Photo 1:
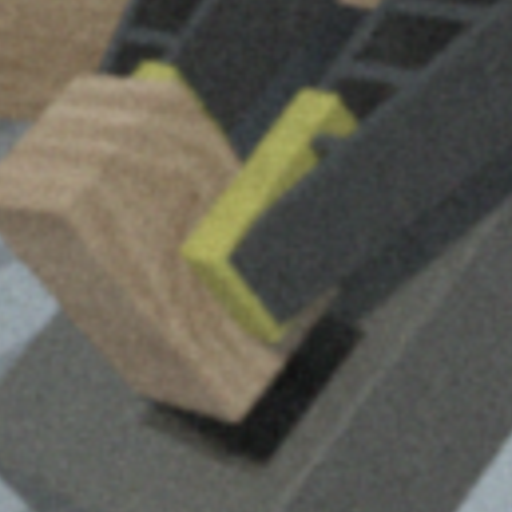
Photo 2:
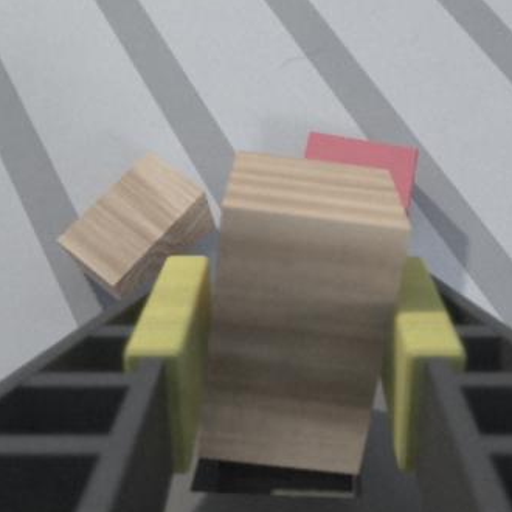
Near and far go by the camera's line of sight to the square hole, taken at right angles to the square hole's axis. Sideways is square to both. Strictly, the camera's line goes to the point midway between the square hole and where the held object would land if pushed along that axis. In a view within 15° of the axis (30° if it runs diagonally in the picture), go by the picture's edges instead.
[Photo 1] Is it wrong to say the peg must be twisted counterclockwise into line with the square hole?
Yes
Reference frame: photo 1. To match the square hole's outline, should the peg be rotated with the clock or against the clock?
with
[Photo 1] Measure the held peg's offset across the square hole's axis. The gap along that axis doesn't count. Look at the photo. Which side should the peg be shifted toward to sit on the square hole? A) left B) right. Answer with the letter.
A
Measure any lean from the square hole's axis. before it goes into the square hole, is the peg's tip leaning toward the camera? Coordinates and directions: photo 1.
yes
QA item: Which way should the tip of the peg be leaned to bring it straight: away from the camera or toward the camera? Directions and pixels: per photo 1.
The tip should be leaned 8° away from the camera.
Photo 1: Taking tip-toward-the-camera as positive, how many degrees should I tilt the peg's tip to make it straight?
-8 degrees
